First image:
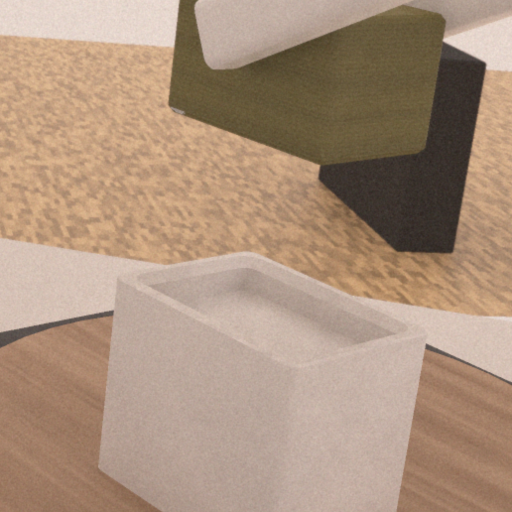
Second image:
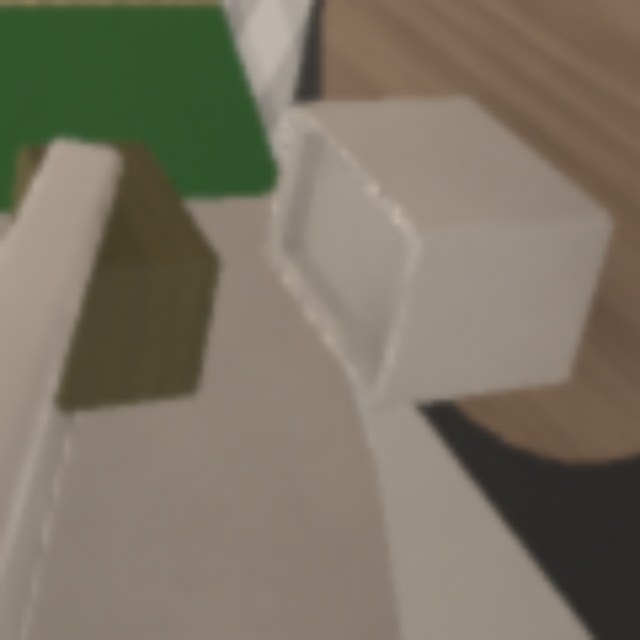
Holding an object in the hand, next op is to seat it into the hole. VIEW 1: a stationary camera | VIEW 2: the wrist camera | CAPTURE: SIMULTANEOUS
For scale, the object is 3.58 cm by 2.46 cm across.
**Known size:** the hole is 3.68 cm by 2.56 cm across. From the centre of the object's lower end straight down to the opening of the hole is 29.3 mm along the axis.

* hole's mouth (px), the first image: (269, 301)
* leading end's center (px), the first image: (293, 131)
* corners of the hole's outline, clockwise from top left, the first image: (141, 277), (249, 257), (403, 327), (294, 354)
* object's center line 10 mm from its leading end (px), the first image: (301, 70)
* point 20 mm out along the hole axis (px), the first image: (285, 186)
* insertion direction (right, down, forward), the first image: [-0.11, 0.94, 0.31]
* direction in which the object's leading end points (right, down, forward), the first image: [-0.11, 0.94, 0.31]
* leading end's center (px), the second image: (170, 260)
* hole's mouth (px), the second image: (332, 246)
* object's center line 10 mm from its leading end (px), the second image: (110, 265)
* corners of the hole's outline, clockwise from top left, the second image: (297, 125), (403, 242), (370, 382), (273, 249)
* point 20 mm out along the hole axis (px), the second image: (223, 255)
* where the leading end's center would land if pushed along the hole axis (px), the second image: (332, 246)
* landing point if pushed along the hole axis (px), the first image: (269, 301)
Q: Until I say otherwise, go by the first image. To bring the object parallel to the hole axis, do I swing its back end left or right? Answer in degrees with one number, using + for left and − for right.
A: 0
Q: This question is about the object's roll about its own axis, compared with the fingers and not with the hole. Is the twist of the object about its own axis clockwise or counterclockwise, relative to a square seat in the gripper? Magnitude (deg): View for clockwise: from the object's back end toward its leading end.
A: 0°
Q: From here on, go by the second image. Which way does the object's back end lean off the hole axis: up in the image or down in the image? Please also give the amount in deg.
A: 0°
